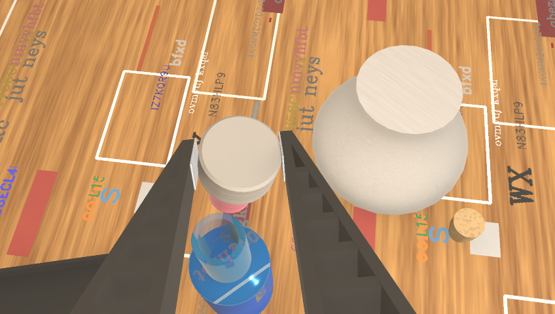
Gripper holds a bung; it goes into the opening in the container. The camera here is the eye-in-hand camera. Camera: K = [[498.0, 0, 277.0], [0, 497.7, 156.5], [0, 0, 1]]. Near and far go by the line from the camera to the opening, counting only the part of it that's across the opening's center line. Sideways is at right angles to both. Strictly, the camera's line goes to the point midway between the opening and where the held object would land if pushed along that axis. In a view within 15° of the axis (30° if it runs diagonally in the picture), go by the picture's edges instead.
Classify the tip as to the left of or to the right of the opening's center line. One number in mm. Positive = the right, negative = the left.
11.7
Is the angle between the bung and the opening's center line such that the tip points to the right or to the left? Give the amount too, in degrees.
Left, 10°
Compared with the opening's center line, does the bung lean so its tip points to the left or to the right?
Left
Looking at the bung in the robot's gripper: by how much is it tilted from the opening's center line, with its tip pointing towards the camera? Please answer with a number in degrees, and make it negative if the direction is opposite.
-6
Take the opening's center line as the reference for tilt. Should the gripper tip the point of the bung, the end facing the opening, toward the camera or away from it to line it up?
Toward the camera
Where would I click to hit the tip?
(229, 193)
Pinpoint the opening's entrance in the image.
(218, 238)
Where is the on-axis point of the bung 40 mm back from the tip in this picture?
(240, 152)
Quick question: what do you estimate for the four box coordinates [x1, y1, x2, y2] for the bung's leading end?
[208, 173, 250, 213]
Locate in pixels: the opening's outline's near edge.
(224, 257)
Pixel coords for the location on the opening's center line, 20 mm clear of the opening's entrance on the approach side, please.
(212, 226)
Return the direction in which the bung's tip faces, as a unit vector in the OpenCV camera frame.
[-0.18, 0.40, 0.90]
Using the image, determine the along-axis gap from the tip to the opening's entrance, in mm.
50.2 mm
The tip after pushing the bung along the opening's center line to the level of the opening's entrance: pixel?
(240, 230)
